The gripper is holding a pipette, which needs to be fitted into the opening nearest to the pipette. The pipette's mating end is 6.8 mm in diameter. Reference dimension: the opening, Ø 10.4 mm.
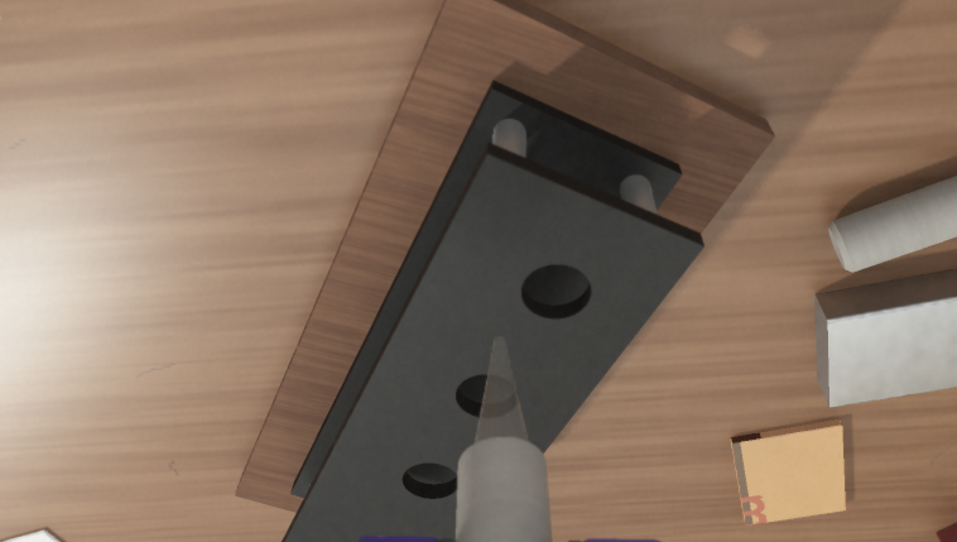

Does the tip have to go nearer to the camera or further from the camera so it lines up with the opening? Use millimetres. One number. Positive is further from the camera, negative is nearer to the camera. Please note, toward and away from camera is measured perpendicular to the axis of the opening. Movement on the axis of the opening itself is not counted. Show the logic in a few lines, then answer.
Tip at (499,339), opening at (556,292)
Gap along the axis ≈ 13.1 mm
Pushed straight in, it lands at (501,278)
Its miss has a component of 14.3 px nearer to the camera
Scale that way ≈ 5.35 px/mm
Offset = 14.3 / 5.35 = 2.7 mm
Answer: 2.7

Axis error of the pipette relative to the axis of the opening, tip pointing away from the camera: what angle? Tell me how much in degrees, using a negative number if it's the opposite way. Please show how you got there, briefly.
Tip at (499,339)
30 mm back along its center line: (503,540)
If it were straight, that would be at (492,539)
The difference has a component of 0.6 px further from the camera
At about 5.74 px/mm, that's 0.6 / 5.74 = 0.1 mm
Its tail end leans asin(0.1 / 30) = 0° that way
Answer: 0

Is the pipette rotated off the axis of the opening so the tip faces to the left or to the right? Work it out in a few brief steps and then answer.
Tip at (499,339)
30 mm back along its center line: (503,540)
If it were straight, that would be at (492,539)
The difference has a component of 11.3 px to the right
At about 9.8 px/mm, that's 11.3 / 9.8 = 1.2 mm
Its tail end leans asin(1.2 / 30) = 2° that way, so its tip points to the left
Answer: Left
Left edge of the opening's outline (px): (521,292)
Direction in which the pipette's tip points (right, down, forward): [-0.03, -0.61, 0.79]
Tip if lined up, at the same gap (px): (559,354)
